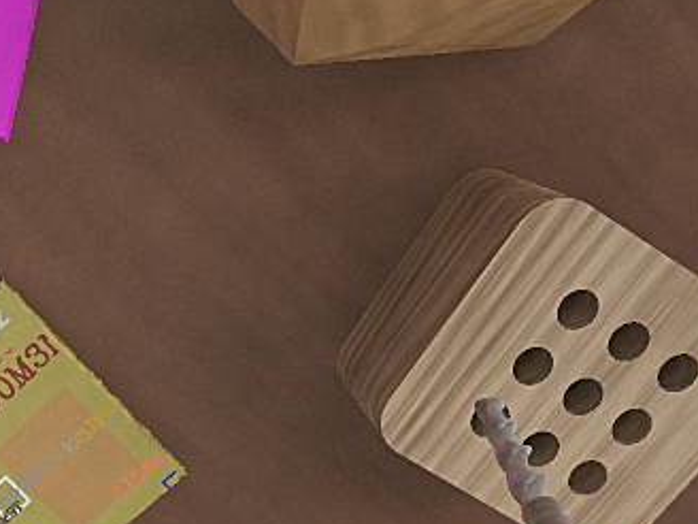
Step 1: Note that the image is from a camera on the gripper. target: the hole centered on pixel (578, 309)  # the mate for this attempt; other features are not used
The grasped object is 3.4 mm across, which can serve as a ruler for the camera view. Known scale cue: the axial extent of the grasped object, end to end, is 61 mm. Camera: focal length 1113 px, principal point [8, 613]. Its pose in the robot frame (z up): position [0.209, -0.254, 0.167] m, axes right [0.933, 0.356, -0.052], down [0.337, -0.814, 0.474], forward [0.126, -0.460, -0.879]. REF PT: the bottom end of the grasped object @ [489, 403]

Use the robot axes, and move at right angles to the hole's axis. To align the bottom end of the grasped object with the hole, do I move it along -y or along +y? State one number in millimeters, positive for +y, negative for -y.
12
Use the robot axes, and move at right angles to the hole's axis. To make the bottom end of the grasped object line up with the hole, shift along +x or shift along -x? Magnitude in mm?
10 mm +x
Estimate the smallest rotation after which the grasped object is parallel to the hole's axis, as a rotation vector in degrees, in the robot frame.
[-3, 10, 0]
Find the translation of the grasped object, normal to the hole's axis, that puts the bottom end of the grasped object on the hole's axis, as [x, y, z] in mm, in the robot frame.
[10.3, 11.7, 0.0]
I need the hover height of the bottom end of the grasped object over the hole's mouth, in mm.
15
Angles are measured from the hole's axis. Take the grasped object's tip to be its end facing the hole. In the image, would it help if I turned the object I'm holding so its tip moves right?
No
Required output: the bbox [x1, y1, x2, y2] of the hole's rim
[557, 289, 599, 329]
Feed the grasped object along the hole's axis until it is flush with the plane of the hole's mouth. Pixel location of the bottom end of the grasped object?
[451, 367]
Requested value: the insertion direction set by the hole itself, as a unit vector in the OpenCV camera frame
[0.05, -0.47, 0.88]
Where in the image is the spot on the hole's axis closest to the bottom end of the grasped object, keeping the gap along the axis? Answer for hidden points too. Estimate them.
[631, 341]
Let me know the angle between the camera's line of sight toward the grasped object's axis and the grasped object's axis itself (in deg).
18
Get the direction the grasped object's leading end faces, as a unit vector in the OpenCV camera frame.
[0.24, -0.44, 0.86]
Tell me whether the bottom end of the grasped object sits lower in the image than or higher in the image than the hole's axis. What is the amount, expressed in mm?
7 mm lower
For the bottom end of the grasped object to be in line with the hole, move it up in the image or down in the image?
up
